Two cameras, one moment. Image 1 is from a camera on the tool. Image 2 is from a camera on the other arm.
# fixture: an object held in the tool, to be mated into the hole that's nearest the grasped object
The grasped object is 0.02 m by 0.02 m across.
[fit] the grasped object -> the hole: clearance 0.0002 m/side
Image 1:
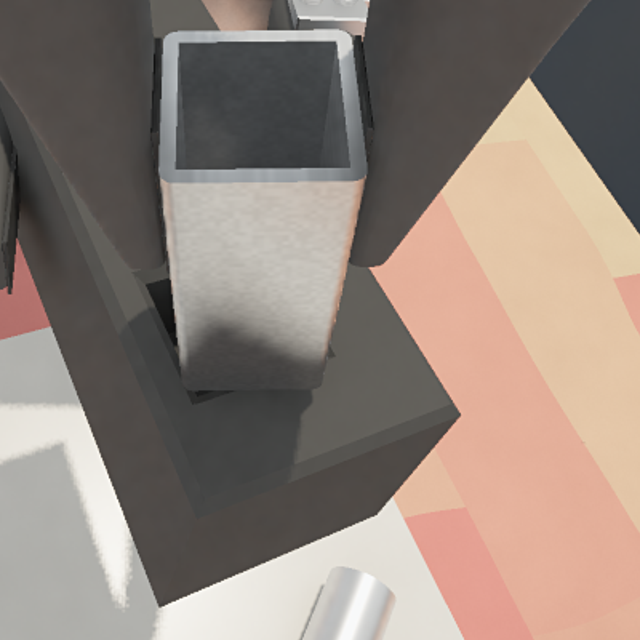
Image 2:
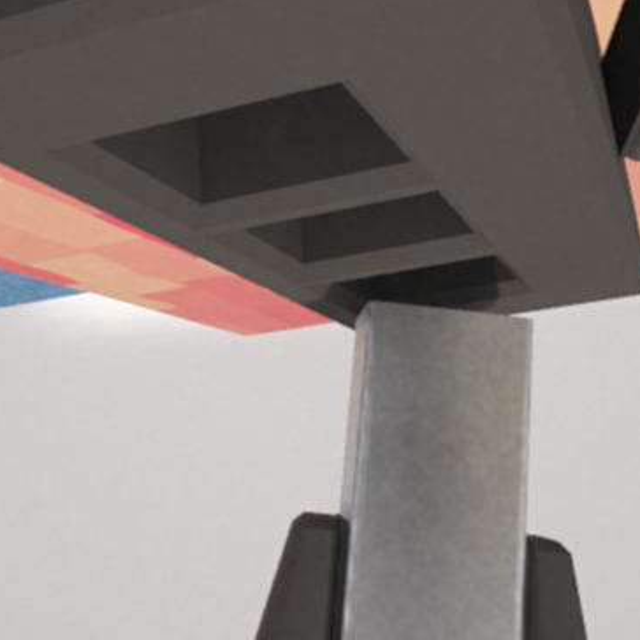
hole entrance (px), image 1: (232, 314)
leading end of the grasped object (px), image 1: (250, 326)
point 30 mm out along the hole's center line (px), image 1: (275, 188)
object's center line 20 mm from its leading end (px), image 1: (253, 255)
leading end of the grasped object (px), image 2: (439, 320)
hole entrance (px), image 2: (425, 290)
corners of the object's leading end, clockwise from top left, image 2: (369, 300), (536, 318), (499, 337), (355, 321)
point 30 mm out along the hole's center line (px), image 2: (458, 547)
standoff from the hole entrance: 3.1 mm
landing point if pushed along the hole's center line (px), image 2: (436, 296)
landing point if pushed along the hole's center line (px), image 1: (246, 337)
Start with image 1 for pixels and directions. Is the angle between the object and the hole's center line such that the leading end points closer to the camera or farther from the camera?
farther
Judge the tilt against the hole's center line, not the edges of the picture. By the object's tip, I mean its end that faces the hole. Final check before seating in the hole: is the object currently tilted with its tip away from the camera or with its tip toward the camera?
It is tilted with its tip 7.9° away from the camera.
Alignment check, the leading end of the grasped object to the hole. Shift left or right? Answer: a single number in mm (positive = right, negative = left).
-3.1
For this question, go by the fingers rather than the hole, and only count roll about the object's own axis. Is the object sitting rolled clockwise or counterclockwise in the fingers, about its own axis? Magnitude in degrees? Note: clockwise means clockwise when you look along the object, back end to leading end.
0.0 degrees
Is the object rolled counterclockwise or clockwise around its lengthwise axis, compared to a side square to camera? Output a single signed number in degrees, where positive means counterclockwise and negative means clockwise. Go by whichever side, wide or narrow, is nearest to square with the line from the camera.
3.7
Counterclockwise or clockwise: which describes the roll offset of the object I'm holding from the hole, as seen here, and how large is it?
Clockwise, 23.6°.
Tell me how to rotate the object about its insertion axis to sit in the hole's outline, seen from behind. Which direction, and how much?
Counterclockwise, 23.6 degrees
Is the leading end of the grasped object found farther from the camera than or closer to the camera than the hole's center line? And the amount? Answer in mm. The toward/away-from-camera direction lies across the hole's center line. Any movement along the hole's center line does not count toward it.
3.0 mm closer
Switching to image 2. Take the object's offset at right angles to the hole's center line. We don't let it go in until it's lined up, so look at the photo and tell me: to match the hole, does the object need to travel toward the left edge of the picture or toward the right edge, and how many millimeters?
Toward the left edge, 1.3 mm
